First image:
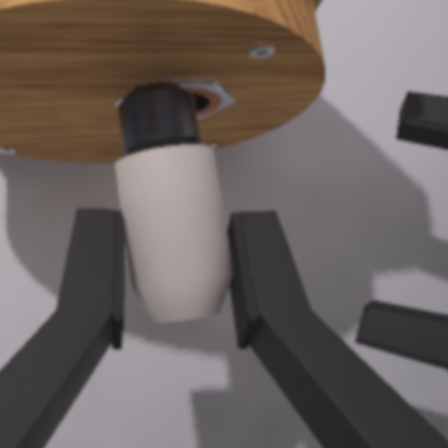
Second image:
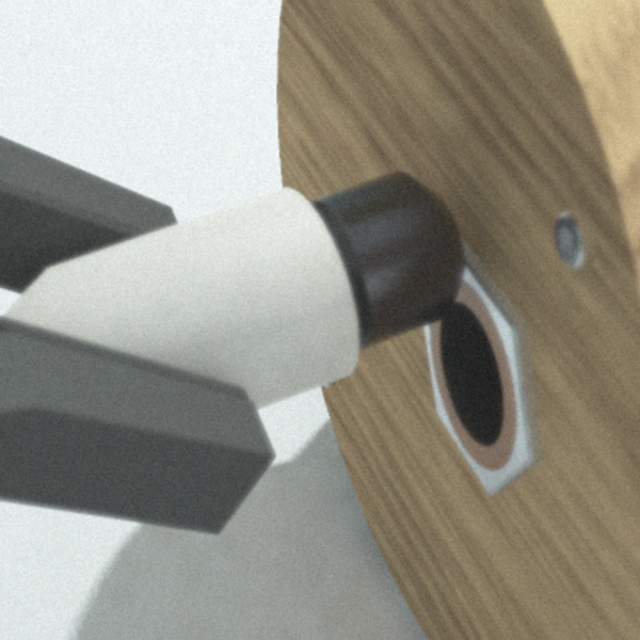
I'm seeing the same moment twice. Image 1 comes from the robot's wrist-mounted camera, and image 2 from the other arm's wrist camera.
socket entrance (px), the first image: [175, 104]
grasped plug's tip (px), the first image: [153, 91]
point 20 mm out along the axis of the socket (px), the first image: [181, 191]
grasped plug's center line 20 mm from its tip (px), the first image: [168, 188]
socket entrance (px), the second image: [470, 374]
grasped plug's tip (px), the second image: [437, 239]
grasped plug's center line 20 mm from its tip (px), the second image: [258, 303]
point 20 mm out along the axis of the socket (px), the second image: [293, 421]
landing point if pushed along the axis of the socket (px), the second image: [456, 234]
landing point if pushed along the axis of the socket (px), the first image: [153, 81]
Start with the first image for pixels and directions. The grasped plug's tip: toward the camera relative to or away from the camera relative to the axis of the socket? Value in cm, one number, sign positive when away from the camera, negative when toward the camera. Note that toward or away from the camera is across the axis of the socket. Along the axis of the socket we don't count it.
-1.4
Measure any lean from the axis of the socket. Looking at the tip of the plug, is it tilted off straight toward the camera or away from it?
Toward
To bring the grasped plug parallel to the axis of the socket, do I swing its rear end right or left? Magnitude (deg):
left, 6 degrees
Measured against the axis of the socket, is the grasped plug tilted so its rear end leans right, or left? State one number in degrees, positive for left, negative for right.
-6
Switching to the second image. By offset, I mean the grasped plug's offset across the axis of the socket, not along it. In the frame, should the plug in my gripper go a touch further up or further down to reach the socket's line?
down
